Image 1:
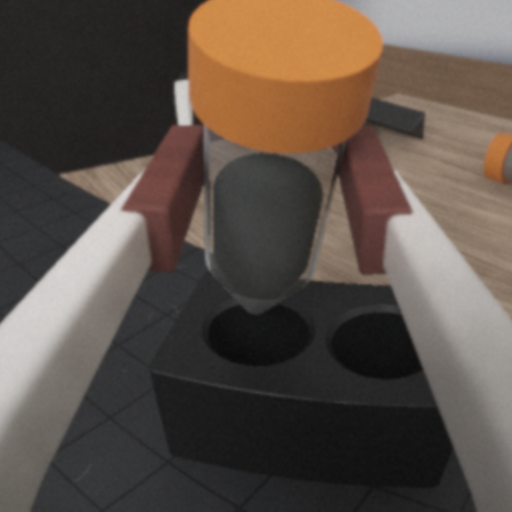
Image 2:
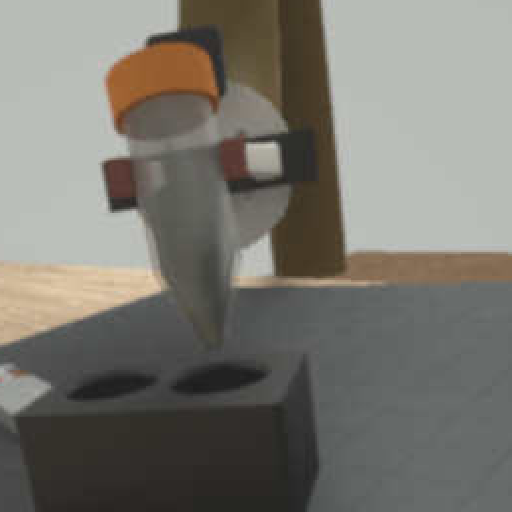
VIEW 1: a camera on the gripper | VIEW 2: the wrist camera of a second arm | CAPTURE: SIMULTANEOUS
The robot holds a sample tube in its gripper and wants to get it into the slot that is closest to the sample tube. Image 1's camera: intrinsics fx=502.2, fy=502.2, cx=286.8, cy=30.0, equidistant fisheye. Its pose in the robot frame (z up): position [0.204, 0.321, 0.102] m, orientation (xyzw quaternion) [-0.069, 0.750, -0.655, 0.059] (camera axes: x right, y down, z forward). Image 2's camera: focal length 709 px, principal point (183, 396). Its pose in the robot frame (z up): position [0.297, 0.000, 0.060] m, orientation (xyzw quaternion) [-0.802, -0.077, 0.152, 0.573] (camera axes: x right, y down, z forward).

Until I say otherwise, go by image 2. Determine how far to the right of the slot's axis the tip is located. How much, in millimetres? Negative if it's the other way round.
0.5
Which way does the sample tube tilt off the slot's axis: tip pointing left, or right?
Right
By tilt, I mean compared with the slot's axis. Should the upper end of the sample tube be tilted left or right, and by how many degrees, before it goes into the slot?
Right, 3 degrees
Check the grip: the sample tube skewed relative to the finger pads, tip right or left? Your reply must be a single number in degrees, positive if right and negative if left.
6
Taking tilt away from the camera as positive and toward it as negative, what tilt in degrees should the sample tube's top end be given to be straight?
-20°
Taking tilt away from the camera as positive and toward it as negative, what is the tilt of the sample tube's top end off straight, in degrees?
+20°
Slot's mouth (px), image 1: (258, 327)
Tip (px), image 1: (255, 304)
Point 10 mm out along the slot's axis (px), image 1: (257, 302)
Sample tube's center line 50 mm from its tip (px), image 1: (268, 187)
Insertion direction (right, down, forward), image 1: [0.00, 0.99, 0.13]
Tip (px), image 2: (214, 346)
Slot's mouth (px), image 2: (217, 376)
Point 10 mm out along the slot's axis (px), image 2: (213, 346)
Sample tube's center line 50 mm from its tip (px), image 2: (182, 192)
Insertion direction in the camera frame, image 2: [0.16, 0.94, 0.30]
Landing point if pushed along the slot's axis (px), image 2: (219, 376)
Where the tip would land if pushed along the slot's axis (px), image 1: (256, 328)
